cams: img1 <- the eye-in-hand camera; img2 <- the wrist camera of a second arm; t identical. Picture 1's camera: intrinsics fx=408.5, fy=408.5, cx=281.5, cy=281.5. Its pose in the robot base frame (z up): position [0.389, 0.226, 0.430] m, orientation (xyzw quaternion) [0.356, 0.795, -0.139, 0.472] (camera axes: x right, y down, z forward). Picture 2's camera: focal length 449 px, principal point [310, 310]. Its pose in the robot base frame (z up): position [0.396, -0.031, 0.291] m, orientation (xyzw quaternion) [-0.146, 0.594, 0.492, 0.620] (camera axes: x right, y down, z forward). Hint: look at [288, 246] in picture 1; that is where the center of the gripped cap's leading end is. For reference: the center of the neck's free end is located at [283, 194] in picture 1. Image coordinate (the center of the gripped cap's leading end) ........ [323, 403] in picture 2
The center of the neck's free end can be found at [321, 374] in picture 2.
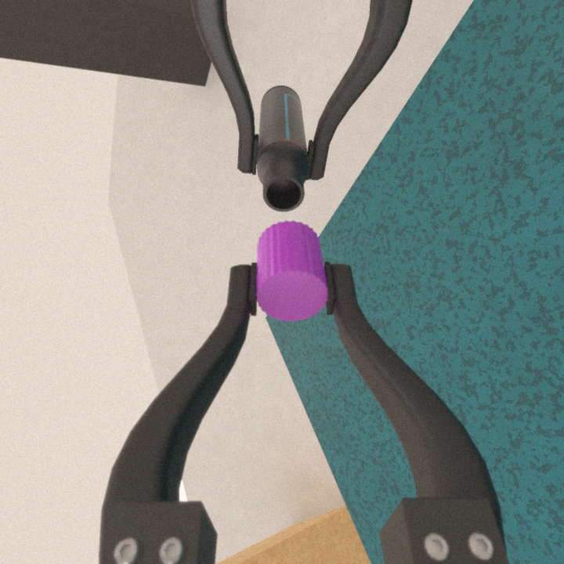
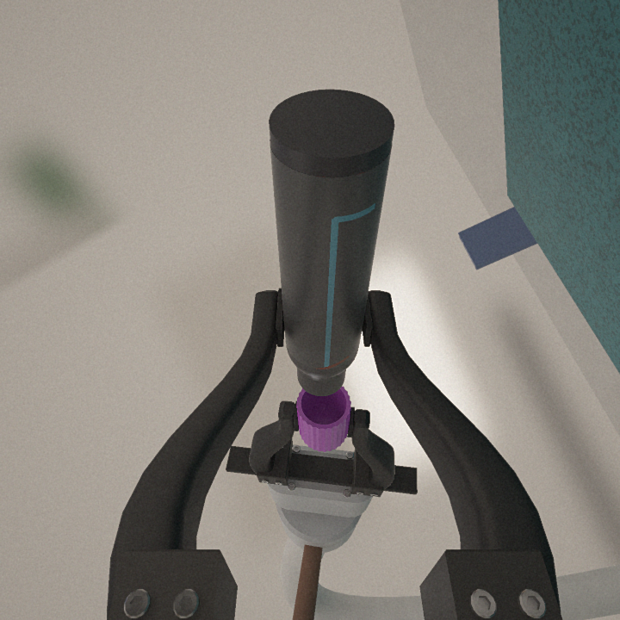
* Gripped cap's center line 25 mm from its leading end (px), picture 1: [292, 295]
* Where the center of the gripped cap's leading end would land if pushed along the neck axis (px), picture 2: [325, 366]

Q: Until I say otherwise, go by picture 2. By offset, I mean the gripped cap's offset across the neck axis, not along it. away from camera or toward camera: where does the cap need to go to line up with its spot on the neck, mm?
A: toward camera, 3.4 mm

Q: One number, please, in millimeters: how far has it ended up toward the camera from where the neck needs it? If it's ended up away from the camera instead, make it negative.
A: -3.4 mm
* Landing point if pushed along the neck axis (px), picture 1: [286, 201]
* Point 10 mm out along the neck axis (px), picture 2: [320, 387]

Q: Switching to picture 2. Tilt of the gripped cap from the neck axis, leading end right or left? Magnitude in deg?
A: Left, 1°

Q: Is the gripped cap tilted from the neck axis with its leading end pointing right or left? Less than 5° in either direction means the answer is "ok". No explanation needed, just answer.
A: ok
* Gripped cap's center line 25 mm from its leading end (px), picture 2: [323, 426]
